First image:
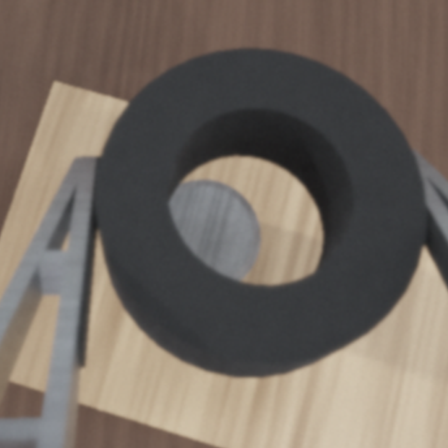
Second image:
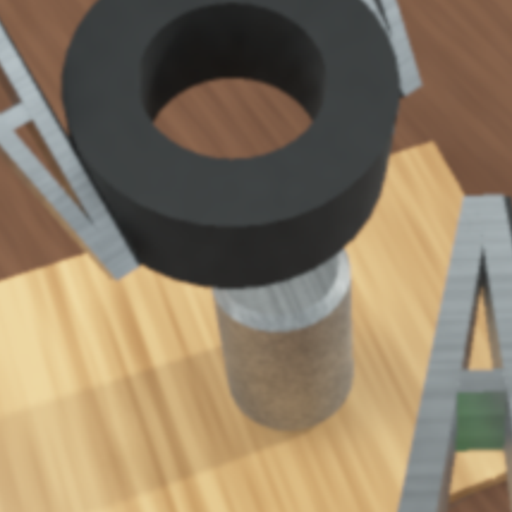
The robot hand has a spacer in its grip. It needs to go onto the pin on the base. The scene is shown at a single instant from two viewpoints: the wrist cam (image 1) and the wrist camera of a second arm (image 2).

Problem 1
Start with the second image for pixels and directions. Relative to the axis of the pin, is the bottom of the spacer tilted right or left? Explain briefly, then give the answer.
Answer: Bottom at x=233, y=150
20 mm back along its center line: x=232, y=78
If it were straight, that would be at x=221, y=62
The difference has a component of 9.2 px right
At about 6.94 px/mm, that's 9.2 / 6.94 = 1.3 mm
Its top leans asin(1.3 / 20) = 4° that way, so its bottom points left
=> left
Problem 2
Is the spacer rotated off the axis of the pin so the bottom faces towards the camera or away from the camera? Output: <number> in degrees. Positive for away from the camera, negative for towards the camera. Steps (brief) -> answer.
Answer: If it were straight, the spacer would be seen about 40° from end-on
It's seen about 31° from end-on
Its top leans 40 - 31 = 9° towards the camera, so its bottom points away from the camera
=> 9
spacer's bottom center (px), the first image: x=243, y=230
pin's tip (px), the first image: x=204, y=234
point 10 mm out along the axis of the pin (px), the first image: x=207, y=228
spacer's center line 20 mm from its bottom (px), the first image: x=260, y=192
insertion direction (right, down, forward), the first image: [0.00, 0.24, 0.97]
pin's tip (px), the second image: x=279, y=265
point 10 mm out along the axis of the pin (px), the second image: x=276, y=231
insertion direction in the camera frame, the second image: [0.00, 0.63, 0.78]
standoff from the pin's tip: 32.4 mm
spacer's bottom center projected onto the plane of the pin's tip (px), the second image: x=249, y=268
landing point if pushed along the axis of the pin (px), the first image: x=226, y=247
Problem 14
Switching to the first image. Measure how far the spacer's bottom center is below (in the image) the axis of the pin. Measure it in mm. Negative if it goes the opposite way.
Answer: 2.9
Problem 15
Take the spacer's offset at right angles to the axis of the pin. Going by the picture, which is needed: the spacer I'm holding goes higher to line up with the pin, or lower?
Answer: higher
